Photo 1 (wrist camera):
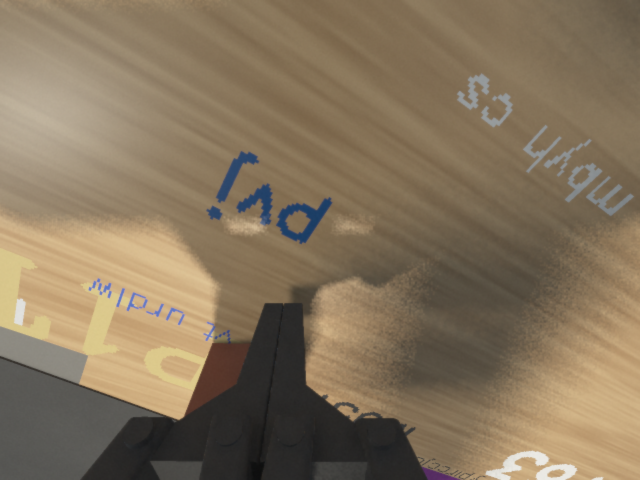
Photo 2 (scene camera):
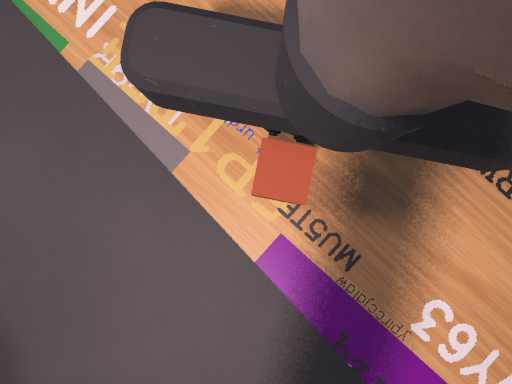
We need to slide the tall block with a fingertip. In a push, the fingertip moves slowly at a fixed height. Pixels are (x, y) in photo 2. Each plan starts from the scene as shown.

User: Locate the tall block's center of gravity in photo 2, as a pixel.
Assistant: (279, 175)

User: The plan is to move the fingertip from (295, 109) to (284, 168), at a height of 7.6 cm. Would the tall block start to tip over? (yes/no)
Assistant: yes

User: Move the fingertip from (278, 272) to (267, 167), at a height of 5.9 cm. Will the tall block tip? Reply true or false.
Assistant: true
